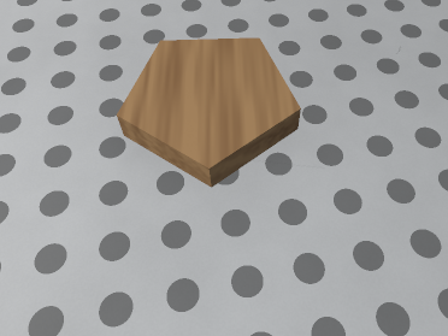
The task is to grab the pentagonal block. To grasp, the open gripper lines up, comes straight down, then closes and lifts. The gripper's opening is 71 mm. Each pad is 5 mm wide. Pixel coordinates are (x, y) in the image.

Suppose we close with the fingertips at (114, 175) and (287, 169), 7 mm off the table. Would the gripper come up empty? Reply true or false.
true
